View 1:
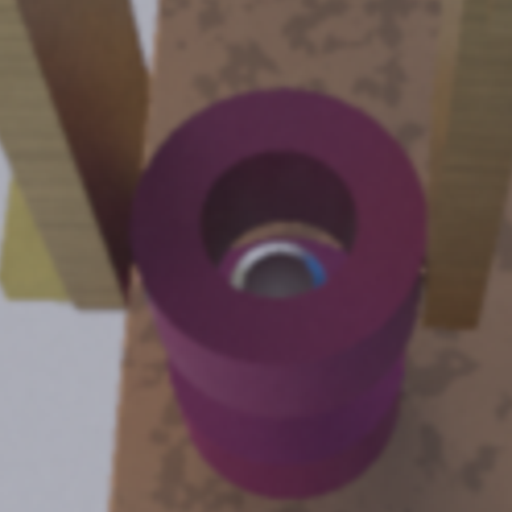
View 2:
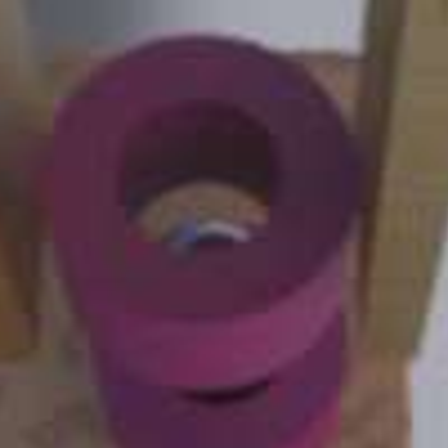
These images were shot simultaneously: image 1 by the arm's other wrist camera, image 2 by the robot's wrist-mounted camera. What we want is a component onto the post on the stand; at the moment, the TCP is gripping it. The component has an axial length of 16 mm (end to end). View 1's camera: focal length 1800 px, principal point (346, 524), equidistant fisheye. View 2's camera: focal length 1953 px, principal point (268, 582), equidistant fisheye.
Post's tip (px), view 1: (278, 284)
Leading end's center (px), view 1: (285, 288)
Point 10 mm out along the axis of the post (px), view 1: (273, 243)
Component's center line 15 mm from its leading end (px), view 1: (278, 225)
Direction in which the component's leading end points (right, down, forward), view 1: [0.00, 0.20, 0.98]
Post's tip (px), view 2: (213, 266)
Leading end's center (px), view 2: (204, 253)
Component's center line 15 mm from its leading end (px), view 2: (198, 178)
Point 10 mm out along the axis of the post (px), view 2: (210, 219)
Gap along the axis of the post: 1.0 mm
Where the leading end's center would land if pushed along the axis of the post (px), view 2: (204, 258)
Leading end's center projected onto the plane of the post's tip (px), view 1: (286, 292)
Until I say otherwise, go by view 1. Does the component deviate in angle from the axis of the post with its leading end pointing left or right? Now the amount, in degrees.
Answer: 0 degrees
